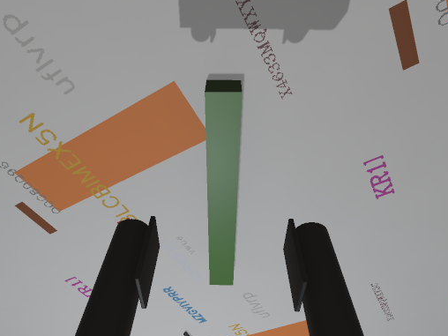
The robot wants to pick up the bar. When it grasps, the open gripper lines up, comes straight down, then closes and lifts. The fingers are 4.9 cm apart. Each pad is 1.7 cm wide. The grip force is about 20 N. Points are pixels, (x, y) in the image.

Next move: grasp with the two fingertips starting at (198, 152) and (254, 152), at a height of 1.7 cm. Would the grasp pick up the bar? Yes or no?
Yes
